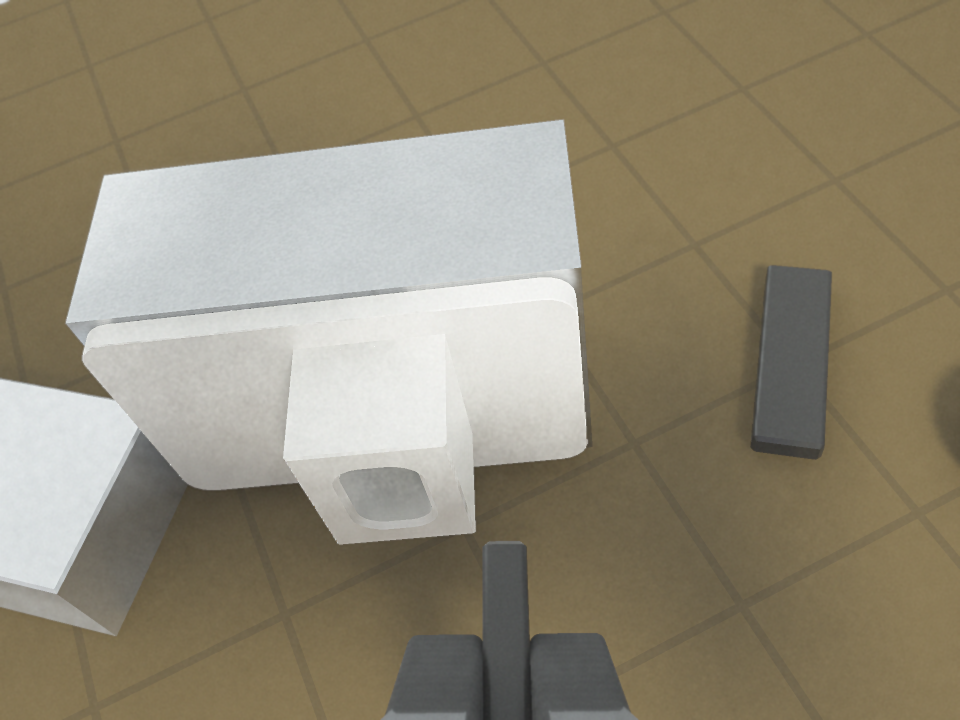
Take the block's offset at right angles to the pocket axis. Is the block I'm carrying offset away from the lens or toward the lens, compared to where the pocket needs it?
It's offset toward the lens.

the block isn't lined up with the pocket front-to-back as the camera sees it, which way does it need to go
back, away from the camera

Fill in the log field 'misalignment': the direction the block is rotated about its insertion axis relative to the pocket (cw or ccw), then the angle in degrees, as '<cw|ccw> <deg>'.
cw 6

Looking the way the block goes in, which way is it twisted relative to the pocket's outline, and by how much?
Clockwise, 6°

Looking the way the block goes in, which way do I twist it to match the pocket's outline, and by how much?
Counterclockwise, 6°

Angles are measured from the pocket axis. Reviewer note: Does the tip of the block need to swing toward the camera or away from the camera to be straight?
The tip needs to swing 2° toward the camera.

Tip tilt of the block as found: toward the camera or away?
As found, the tip is tilted 2° away from the camera.

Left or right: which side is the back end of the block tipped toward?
Left

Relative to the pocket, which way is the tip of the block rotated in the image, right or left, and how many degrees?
Right, 2 degrees

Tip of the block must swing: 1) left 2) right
1

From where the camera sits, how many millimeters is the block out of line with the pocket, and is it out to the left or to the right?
18.2 mm, to the right
